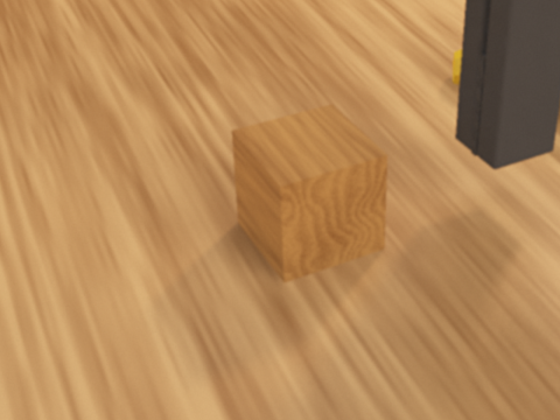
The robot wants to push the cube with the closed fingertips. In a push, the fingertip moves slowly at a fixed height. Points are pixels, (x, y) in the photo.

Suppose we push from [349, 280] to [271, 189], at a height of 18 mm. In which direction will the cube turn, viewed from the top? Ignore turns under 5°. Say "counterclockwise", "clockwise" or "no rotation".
clockwise
